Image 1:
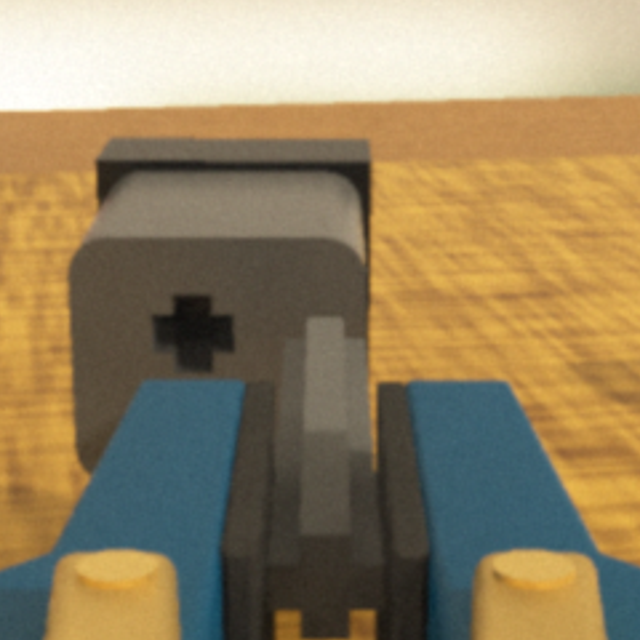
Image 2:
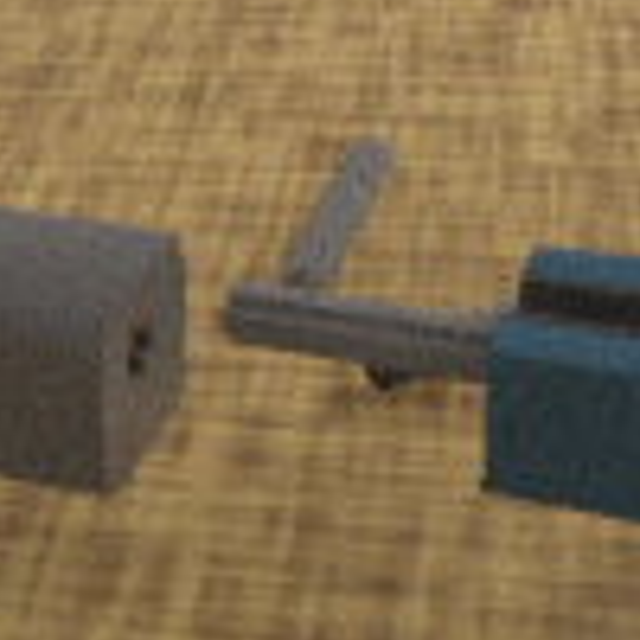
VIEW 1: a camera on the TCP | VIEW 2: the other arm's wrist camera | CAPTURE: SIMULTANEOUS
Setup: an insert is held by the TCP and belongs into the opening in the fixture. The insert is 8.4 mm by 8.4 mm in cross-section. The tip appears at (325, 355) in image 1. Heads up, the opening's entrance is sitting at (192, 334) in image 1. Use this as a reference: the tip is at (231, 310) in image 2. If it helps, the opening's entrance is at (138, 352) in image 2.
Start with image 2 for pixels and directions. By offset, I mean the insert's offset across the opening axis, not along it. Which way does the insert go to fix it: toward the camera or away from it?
Toward the camera, 12 mm.

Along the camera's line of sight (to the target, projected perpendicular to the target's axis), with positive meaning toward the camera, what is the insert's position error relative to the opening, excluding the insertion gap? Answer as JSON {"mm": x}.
{"mm": -12}

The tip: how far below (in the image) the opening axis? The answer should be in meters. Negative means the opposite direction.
-0.008
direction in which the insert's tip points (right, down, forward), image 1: [0.00, -0.34, 0.94]
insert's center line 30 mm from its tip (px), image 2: (436, 344)
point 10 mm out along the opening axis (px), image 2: (206, 364)
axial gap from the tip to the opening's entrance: 0.009 m
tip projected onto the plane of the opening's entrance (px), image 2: (174, 301)
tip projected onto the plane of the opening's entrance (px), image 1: (325, 332)

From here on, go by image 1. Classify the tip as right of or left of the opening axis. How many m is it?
right, 0.014 m

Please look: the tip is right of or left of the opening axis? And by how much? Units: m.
right, 0.014 m
